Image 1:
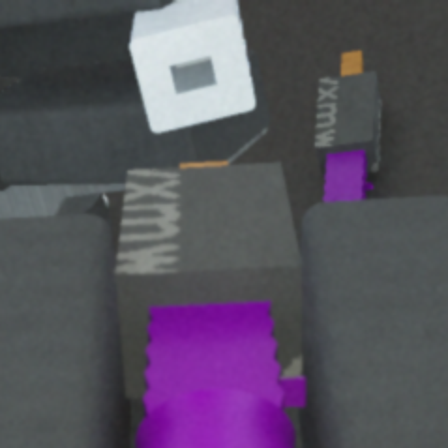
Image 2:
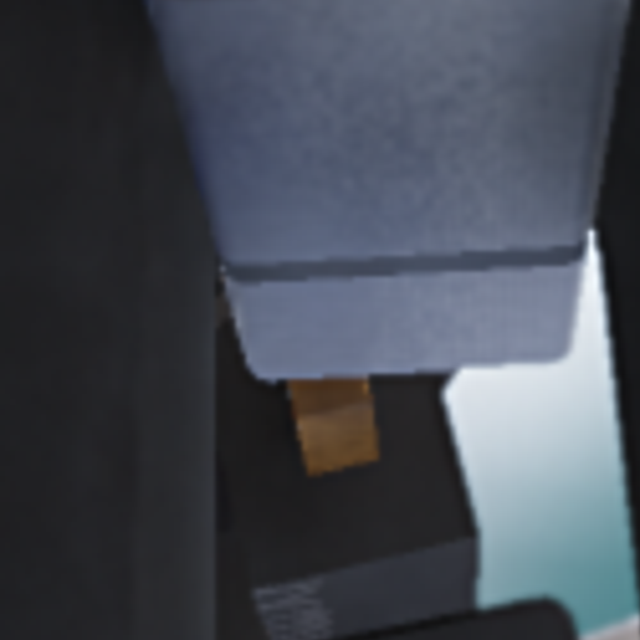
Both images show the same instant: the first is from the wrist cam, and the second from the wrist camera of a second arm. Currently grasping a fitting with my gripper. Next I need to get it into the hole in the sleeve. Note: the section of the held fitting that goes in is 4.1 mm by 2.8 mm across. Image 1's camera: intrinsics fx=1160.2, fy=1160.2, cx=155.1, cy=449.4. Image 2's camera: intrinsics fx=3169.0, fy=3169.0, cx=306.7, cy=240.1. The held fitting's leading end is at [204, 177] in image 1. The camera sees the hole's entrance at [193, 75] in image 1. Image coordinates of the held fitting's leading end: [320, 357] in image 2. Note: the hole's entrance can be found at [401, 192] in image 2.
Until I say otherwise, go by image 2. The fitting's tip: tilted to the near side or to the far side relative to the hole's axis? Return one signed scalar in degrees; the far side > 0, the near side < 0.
0
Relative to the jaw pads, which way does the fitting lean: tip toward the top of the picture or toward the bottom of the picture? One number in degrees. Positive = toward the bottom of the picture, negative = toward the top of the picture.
0
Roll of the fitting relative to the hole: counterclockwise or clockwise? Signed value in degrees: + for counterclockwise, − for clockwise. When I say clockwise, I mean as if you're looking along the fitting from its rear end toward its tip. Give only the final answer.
-11
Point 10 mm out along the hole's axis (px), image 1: [194, 104]
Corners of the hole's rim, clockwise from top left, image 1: [168, 65], [211, 55], [217, 84], [176, 94]
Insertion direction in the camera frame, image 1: [0.02, -0.54, 0.84]
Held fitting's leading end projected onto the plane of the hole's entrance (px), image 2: [292, 195]
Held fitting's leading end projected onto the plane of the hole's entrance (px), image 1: [201, 106]
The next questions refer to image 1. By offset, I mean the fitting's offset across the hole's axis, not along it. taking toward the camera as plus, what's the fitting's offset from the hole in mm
-3.1 mm
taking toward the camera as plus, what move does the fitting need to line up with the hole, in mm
+3.1 mm
